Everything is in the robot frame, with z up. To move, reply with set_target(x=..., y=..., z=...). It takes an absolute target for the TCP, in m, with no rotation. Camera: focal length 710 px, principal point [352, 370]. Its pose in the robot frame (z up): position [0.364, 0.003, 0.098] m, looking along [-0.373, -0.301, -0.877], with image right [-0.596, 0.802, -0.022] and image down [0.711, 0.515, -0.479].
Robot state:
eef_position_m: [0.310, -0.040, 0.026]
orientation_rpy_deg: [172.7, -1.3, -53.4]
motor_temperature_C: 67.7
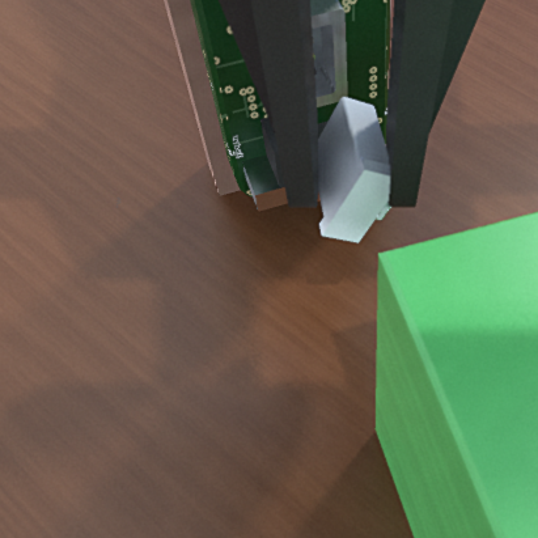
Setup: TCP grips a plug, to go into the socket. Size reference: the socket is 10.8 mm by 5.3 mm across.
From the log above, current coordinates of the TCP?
[0.310, -0.040, 0.026]
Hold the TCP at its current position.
set_target(x=0.310, y=-0.040, z=0.026)
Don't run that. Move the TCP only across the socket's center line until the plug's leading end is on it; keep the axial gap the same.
set_target(x=0.310, y=-0.040, z=0.031)
